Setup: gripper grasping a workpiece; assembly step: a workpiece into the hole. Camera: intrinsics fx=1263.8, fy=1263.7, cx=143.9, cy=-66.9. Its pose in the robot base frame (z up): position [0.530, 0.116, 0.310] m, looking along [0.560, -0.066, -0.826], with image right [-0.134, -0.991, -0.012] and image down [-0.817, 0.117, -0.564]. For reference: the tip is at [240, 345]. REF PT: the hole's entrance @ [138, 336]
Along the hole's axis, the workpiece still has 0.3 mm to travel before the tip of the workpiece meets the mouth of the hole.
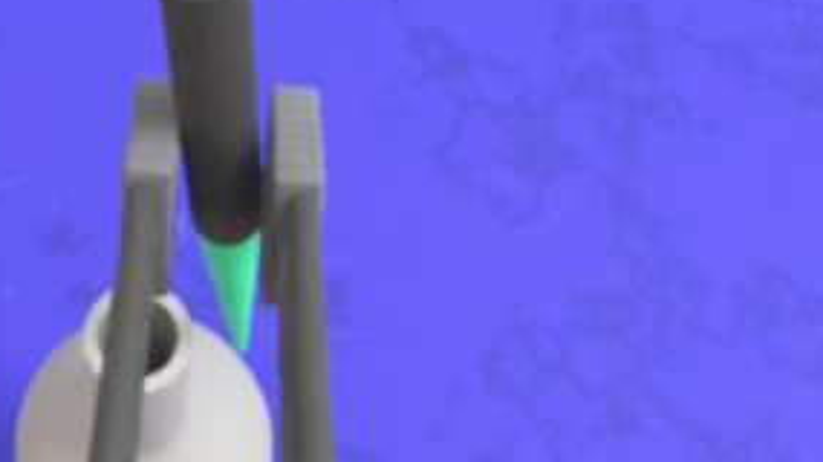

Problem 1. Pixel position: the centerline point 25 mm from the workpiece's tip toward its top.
[232, 265]
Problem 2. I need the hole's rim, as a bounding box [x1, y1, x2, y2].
[97, 296, 178, 378]
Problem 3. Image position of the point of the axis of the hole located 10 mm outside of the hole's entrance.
[136, 315]
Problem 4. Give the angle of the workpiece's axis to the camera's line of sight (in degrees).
23.4
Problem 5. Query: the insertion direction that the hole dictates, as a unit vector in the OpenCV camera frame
[0.01, 0.56, 0.83]
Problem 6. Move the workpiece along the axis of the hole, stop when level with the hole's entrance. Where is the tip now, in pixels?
[240, 346]
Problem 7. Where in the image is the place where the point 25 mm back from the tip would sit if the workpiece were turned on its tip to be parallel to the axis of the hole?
[250, 288]
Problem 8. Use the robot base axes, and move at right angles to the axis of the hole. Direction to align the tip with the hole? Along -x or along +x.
+x
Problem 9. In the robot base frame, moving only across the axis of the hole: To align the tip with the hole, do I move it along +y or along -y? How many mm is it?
14.6 mm +y
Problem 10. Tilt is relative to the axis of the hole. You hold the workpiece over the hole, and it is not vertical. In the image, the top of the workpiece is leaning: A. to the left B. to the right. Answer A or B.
A
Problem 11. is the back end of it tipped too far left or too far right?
left
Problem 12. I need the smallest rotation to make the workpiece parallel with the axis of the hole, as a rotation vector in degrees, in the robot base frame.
[4, -8, 0]
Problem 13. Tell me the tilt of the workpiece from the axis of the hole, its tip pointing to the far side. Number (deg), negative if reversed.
-6.8
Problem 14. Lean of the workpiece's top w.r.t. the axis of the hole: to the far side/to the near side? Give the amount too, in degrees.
6.8 degrees to the far side
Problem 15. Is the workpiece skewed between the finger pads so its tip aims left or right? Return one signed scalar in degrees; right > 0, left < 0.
+5.6
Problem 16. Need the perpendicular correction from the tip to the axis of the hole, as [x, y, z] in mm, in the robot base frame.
[3.4, 14.6, 0.0]
